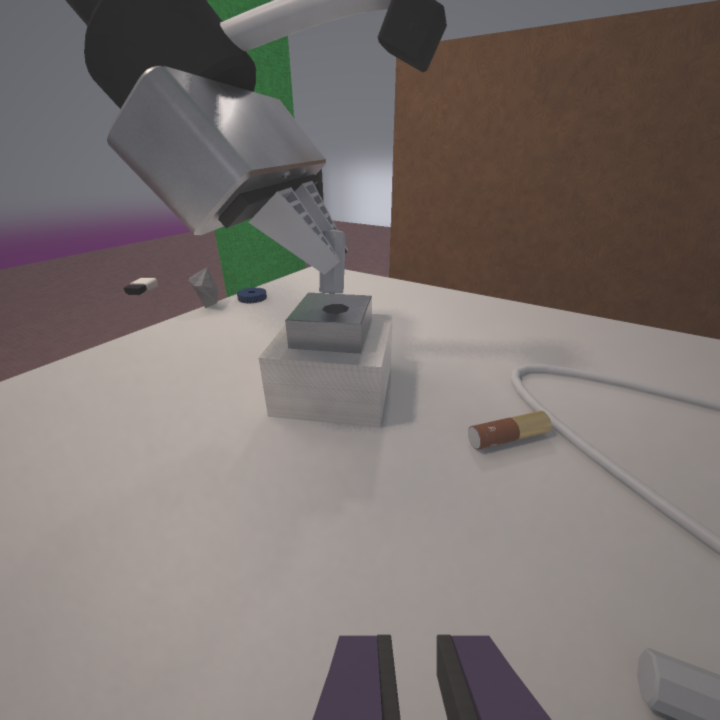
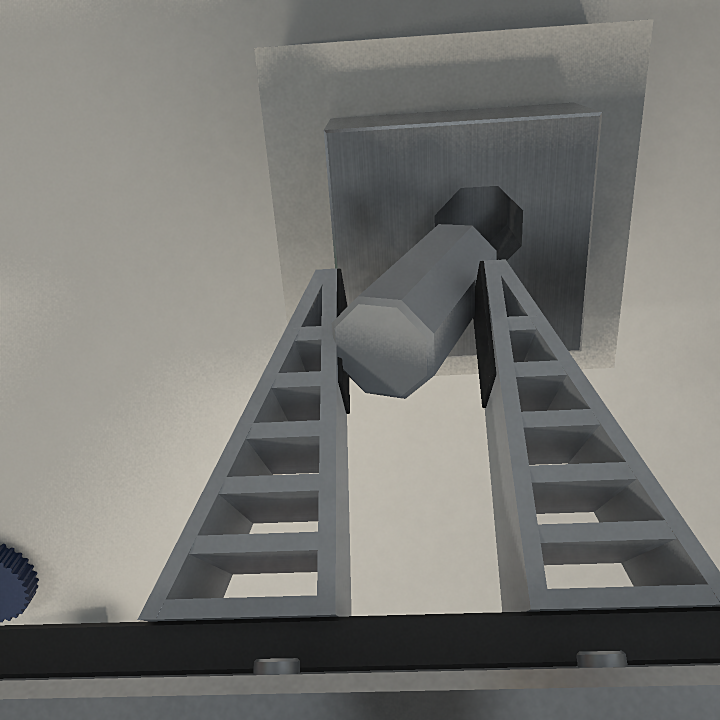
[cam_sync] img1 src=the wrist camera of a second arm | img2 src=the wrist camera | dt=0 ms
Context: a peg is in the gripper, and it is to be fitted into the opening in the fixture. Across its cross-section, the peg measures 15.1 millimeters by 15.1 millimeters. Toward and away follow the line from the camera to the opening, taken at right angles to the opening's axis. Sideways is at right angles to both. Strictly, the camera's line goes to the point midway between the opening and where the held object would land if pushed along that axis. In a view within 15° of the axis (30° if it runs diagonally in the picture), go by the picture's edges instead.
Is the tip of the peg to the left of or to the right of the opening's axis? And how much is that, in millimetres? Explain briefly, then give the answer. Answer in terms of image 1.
Leading end at (331, 293), opening at (335, 308)
Gap along the axis ≈ 8.7 mm
Pushed straight in, it lands at (332, 305)
Its miss has a component of 3.4 px left
Scale that way ≈ 1.51 px/mm
Offset = 3.4 / 1.51 = 2.3 mm
=> left, 2.3 mm

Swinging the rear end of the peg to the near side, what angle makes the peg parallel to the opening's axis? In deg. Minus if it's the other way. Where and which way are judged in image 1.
21

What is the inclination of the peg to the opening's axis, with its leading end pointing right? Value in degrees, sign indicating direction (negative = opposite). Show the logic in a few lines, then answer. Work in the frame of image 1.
Leading end at (331, 293)
30 mm back along its center line: (332, 246)
If it were straight, that would be at (329, 246)
The difference has a component of 3.6 px right
At about 1.58 px/mm, that's 3.6 / 1.58 = 2.3 mm
Its rear end leans asin(2.3 / 30) = 4° that way, so its leading end points left
=> -4

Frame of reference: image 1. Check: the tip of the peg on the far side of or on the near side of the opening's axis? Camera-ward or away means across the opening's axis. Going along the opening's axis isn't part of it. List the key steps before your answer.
Image 1: leading end at (331, 293), opening at (335, 308)
Image 2: leading end at (456, 263), opening at (478, 230)
Let g be the gap along the axis, d the offset away from image 1's camera, and s the offset to the right in image 1
s ≈ -2.3 mm
In image 1 it looks 10.3 mm out along the axis: 0.93 g + 0.37 d = 10.3
In image 2 it looks -6.2 mm across the axis (right is positive): -0.97 d + 0.22 s = -6.2
Solving: g = 8.7 mm, d = 5.9 mm
=> far side
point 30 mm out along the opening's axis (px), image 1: (333, 263)
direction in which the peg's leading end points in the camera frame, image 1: [-0.04, 0.99, 0.15]
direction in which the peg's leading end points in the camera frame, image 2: [0.39, -0.43, 0.81]
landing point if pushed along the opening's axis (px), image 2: (452, 250)
